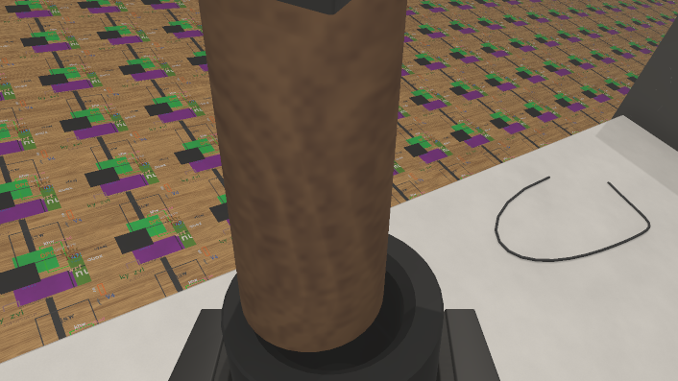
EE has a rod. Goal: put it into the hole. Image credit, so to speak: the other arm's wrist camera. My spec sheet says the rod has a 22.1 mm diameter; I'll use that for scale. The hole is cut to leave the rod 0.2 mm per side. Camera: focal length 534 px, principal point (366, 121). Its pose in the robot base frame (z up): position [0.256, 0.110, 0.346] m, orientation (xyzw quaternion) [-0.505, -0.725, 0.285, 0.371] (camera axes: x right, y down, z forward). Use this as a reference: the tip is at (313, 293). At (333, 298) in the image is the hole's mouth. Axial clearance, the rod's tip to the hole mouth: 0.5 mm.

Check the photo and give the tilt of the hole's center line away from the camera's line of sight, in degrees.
40°

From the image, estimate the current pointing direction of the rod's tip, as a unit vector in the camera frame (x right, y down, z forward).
[-0.04, 0.84, 0.54]

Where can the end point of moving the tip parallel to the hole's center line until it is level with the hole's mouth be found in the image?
(313, 295)

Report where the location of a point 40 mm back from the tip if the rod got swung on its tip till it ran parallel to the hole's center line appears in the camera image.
(295, 64)

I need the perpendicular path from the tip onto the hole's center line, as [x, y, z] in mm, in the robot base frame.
[-0.2, 3.1, 0.8]

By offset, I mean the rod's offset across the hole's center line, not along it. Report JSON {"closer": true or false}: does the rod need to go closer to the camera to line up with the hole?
{"closer": true}

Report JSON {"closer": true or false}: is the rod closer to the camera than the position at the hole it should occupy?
{"closer": false}

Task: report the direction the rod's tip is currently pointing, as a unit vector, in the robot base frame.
[-0.01, 0.22, -0.98]

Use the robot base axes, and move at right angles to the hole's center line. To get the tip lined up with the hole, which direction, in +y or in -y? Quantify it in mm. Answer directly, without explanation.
+y, 3 mm

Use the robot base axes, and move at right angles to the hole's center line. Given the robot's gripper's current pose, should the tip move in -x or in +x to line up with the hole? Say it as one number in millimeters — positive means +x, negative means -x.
0

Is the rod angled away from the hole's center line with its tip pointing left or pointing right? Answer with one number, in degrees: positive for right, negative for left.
-2

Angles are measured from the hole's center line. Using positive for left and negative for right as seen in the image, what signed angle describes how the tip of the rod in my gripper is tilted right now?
2°

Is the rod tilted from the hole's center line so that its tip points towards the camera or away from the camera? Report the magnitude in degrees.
Away, 1°

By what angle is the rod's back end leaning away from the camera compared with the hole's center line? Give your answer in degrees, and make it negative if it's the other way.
-1
